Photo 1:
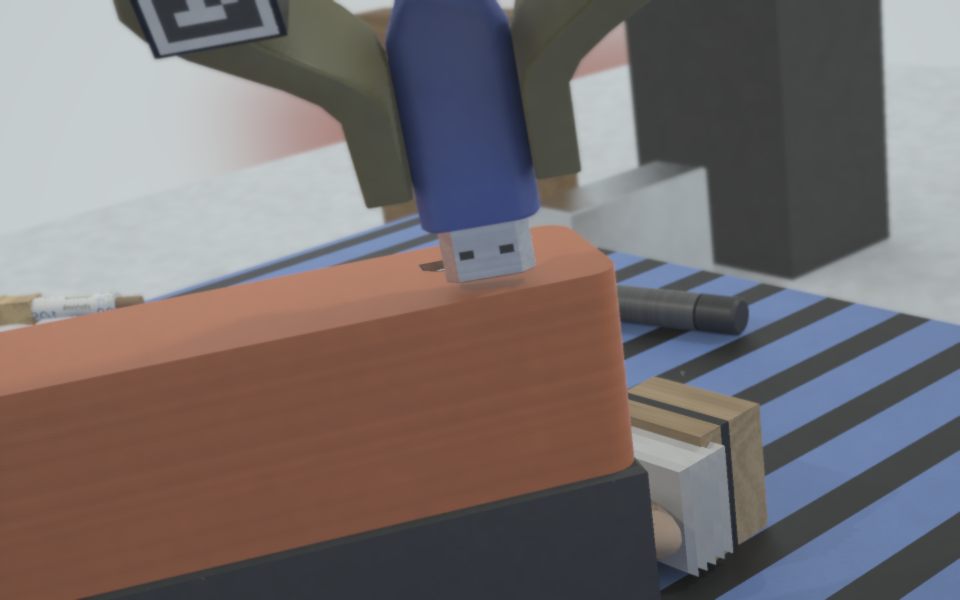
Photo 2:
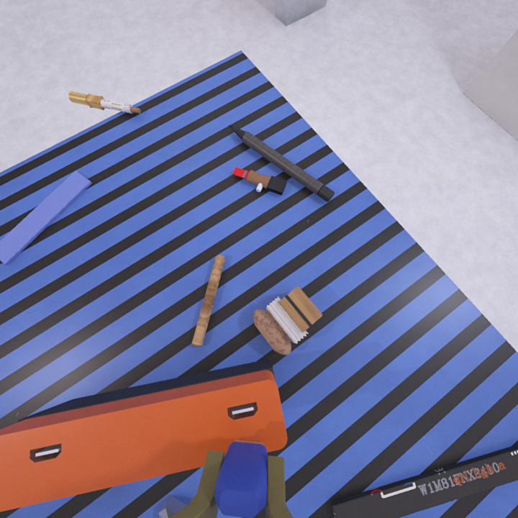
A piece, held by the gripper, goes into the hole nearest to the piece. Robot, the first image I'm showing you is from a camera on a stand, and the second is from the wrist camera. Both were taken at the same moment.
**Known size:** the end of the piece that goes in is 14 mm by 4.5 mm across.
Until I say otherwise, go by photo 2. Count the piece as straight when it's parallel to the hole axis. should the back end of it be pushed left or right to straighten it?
right
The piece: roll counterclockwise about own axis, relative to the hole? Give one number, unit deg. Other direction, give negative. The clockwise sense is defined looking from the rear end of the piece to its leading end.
-14
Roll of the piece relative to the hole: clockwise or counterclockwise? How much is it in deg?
Clockwise, 14°
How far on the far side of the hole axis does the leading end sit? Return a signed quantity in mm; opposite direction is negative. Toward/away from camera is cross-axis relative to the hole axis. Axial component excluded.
14.2
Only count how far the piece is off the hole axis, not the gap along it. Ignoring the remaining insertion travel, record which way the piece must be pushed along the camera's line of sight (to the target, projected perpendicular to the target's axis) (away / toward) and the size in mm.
Toward, 14.2 mm
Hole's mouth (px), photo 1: (467, 260)
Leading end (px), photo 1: (491, 274)
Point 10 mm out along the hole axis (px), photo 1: (459, 202)
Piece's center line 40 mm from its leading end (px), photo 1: (443, 14)
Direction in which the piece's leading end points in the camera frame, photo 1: [0.18, 0.93, 0.31]
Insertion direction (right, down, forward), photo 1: [0.13, 0.94, 0.32]
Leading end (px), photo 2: (248, 446)
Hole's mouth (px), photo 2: (242, 411)
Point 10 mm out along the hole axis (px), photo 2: (241, 417)
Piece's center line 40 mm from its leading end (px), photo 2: (240, 496)
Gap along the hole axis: 1.7 mm
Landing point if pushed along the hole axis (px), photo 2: (249, 444)
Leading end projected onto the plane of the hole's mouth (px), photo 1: (492, 284)
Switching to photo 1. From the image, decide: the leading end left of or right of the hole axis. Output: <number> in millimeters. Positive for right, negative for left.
3.5
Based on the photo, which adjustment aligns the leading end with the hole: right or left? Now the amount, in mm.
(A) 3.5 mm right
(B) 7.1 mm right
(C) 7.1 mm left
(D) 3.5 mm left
D
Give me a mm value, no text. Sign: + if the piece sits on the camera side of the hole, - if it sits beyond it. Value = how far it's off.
14.7
